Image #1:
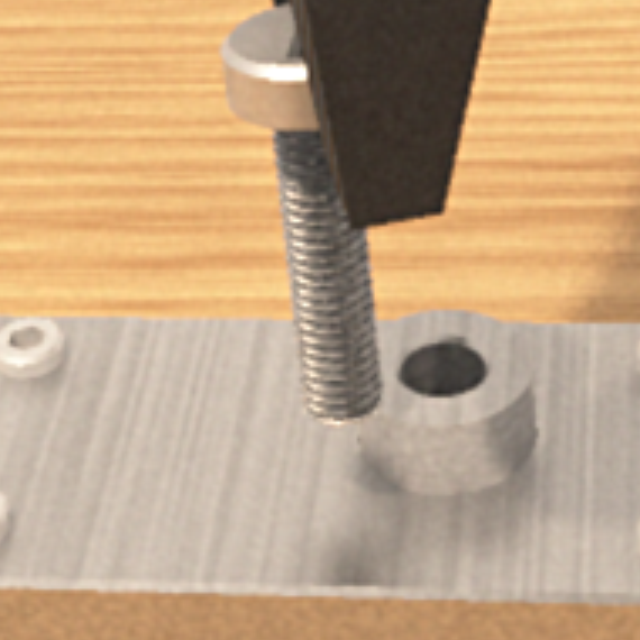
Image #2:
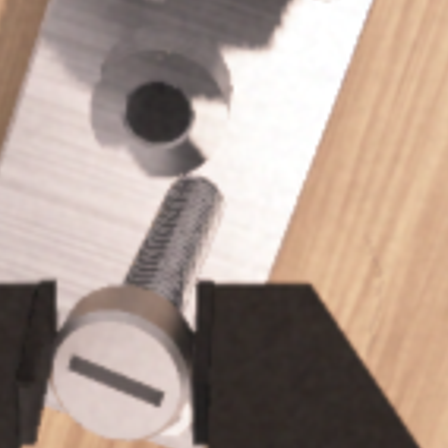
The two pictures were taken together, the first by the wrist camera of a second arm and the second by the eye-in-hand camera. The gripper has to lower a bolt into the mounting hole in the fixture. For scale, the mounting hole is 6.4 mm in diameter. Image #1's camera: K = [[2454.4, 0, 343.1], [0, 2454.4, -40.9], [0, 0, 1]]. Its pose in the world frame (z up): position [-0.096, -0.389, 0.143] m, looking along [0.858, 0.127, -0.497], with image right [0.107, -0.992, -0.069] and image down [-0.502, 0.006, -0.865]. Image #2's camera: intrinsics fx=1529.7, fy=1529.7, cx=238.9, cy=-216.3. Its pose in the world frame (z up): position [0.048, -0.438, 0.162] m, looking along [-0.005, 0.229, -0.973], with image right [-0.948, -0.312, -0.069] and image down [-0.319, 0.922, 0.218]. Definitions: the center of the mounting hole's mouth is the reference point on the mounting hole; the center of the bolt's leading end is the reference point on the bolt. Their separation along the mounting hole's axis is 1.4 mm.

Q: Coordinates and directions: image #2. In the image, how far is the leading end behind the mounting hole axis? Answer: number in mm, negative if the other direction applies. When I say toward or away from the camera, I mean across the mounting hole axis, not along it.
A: 7.2

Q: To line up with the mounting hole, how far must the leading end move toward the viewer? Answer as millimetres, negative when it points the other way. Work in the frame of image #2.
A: 7.2

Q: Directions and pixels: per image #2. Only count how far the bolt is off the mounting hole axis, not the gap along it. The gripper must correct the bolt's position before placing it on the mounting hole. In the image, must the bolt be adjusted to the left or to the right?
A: To the left

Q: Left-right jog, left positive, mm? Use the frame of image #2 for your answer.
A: 5.5 mm

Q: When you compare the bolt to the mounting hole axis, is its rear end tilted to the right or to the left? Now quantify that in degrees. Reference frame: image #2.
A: Left, 7°

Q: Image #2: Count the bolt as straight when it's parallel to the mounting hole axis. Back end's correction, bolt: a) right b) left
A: a
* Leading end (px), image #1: (343, 404)
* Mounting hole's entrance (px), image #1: (442, 365)
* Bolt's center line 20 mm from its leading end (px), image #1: (317, 157)
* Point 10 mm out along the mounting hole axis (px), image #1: (436, 256)
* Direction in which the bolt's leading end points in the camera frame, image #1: [0.09, 0.91, 0.39]
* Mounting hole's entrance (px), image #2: (158, 115)
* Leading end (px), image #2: (196, 201)
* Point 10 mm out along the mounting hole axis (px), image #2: (144, 162)
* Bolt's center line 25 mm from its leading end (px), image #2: (130, 348)
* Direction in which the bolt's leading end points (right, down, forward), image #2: [0.18, -0.21, 0.96]
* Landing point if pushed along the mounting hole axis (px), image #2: (197, 194)
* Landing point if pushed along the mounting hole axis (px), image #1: (345, 419)

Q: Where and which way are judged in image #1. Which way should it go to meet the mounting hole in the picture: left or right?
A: Right

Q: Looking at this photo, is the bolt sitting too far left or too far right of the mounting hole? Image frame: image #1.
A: It's sitting too far left.
